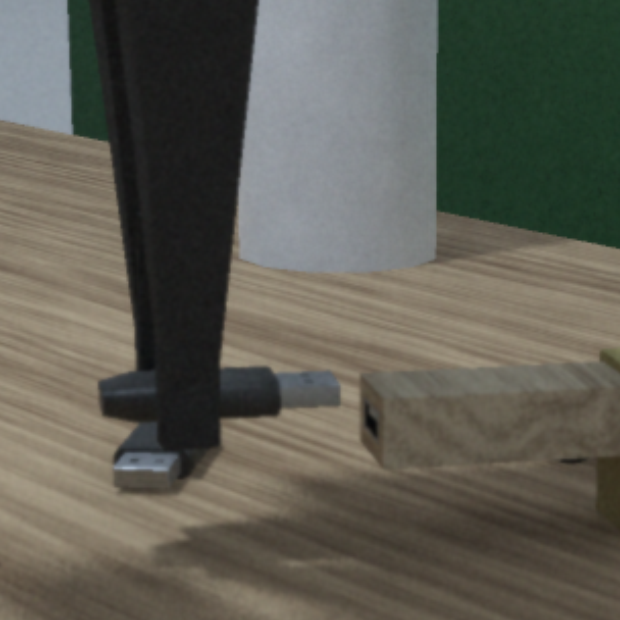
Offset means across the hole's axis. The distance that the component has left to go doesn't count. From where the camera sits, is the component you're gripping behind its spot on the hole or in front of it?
Behind
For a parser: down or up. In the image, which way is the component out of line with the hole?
up
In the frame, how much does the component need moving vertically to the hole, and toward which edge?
6.8 mm, toward the bottom edge
